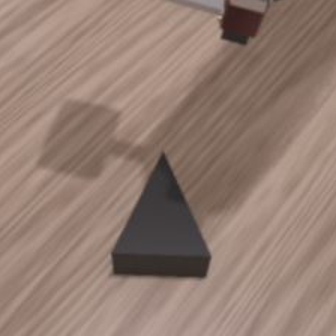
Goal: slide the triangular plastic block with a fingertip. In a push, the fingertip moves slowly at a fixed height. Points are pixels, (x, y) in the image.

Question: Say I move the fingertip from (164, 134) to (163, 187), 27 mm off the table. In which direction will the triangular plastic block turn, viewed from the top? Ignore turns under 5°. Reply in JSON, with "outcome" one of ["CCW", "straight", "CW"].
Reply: {"outcome": "straight"}

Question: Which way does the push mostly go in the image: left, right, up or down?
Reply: down
